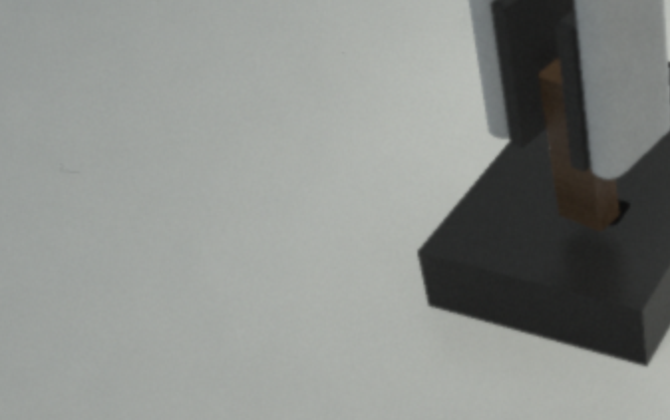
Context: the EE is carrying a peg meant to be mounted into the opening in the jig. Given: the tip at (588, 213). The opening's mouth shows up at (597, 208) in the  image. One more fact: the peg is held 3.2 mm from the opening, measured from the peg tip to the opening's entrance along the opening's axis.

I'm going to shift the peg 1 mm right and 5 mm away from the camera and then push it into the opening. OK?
Not yet. Twist the peg 10 deg counterclockwise, as seen from its back end. Then make that move, and guide it straight in.
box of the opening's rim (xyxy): [561, 189, 633, 227]
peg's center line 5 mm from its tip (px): (585, 187)
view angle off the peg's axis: 49 deg
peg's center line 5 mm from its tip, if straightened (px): (585, 186)
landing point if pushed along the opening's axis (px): (590, 230)
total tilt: 1 deg
